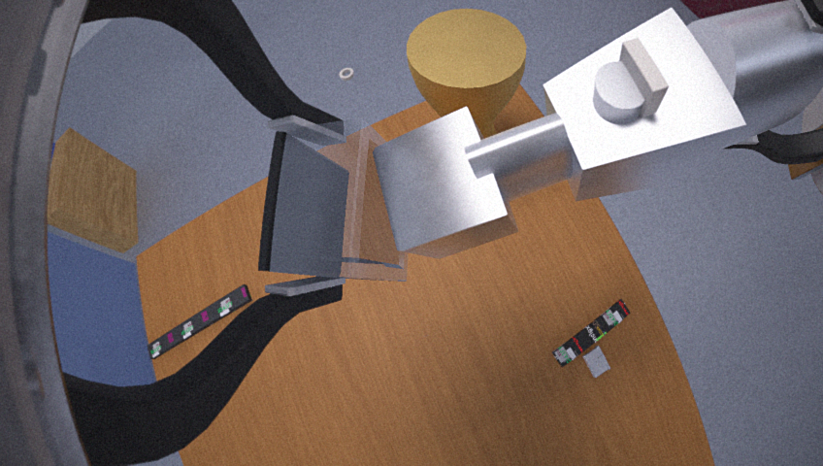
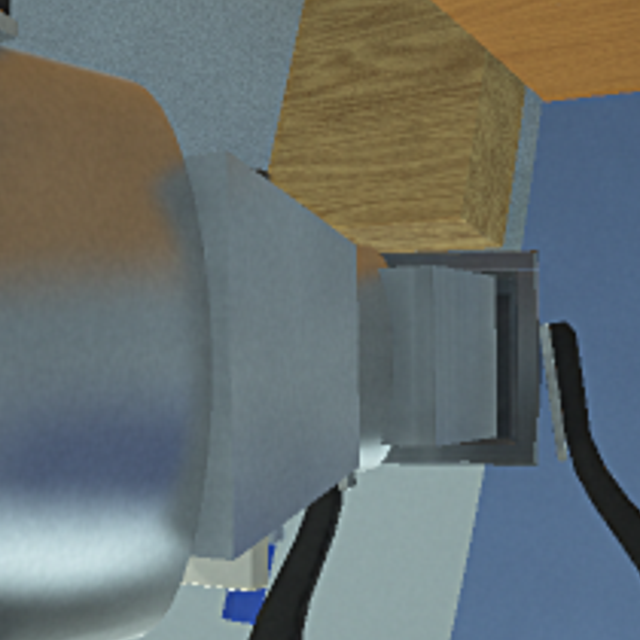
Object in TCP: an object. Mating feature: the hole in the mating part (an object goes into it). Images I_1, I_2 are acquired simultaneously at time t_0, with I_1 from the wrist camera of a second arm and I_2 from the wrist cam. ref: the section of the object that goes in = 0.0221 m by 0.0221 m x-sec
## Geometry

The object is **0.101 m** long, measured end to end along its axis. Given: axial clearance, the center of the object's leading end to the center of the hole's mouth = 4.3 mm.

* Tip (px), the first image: [405, 209]
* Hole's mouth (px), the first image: [388, 210]
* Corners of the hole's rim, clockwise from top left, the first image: [370, 144], [407, 176], [402, 265], [361, 257]
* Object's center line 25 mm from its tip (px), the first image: [513, 168]
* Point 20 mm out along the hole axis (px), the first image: [476, 210]
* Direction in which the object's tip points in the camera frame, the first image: [-0.89, 0.33, 0.32]
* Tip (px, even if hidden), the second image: [427, 357]
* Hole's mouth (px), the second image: [432, 357]
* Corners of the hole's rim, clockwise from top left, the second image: [355, 280], [510, 278], [510, 437], [354, 435]
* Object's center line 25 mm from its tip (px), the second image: [340, 357]
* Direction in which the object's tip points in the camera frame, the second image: [0.61, -0.05, 0.79]
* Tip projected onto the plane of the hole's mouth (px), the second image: [431, 359]
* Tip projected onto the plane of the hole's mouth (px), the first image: [387, 209]
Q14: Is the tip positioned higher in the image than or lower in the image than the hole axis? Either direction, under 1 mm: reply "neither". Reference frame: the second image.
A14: neither
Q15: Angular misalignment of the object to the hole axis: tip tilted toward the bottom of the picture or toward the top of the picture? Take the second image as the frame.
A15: Up
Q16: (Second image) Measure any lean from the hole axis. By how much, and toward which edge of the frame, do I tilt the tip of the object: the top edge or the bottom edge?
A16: 4° toward the bottom edge
